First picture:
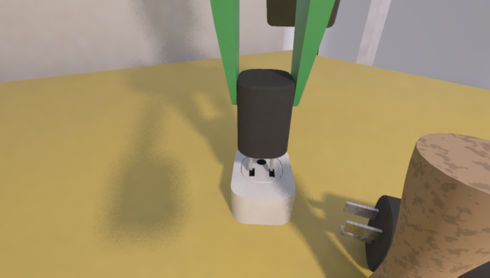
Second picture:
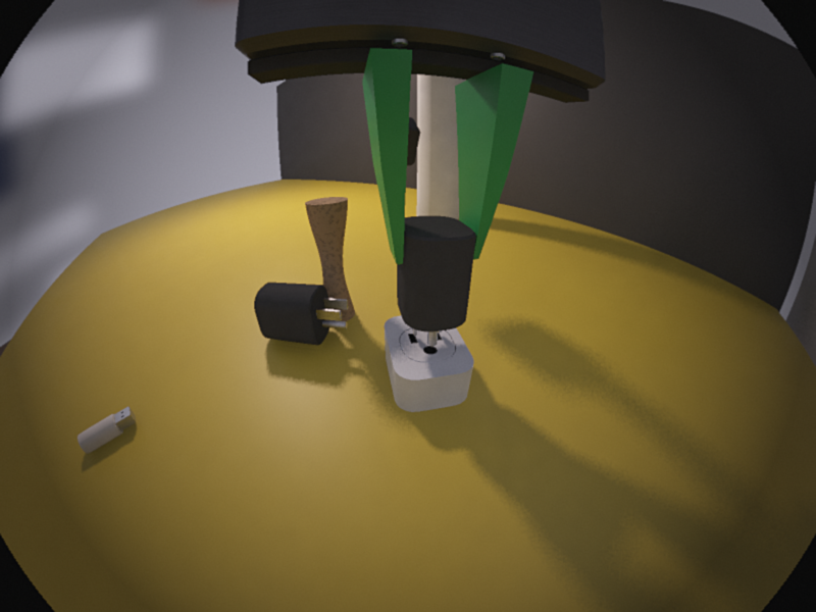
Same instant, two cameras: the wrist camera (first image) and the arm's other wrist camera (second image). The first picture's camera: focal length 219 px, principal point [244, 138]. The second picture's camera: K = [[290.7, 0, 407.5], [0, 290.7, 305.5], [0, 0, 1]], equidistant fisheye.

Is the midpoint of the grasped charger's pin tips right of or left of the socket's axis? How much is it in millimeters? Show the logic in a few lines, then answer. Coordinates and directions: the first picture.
Tip at [260, 162], socket at [261, 167]
Gap along the axis ≈ 3.7 mm
Pushed straight in, it lands at [260, 167]
Its miss has a component of 1.0 px left
Scale that way ≈ 1.52 px/mm
Offset = 1.0 / 1.52 = 0.7 mm
Final answer: Left, 0.7 mm

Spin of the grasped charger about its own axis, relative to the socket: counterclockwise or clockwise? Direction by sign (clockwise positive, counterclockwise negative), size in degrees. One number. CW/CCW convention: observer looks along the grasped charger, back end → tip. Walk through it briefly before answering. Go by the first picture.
Across its tip, its midline runs from [250, 162] to [271, 163]
Matched to the socket, that would run from [250, 162] to [271, 163]
So it's rolled about 0°
Final answer: 0

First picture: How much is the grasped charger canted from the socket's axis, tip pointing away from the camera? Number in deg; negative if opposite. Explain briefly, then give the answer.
If it were straight, the grasped charger would be seen about 53° from end-on
It's seen about 53° from end-on
Its back end leans 53 - 53 = 0°
Final answer: 0

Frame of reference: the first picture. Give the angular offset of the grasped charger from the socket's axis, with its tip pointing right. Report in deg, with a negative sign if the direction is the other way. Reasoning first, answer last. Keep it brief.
Tip at [260, 162]
50 mm back along its center line: [264, 87]
If it were straight, that would be at [264, 87]
The difference has a component of 0.3 px right
At about 1.87 px/mm, that's 0.3 / 1.87 = 0.2 mm
Its back end leans asin(0.2 / 50) = 0° that way
Final answer: 0
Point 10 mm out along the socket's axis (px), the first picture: [262, 154]
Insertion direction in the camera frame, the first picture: [0.00, 0.86, 0.51]
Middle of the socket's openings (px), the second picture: [427, 342]
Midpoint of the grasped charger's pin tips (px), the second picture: [428, 336]
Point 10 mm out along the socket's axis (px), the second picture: [428, 326]
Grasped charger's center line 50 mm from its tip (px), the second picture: [433, 238]
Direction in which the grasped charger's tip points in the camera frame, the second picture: [-0.01, 0.86, 0.51]
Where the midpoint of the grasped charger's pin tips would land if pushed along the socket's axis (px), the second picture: [428, 342]
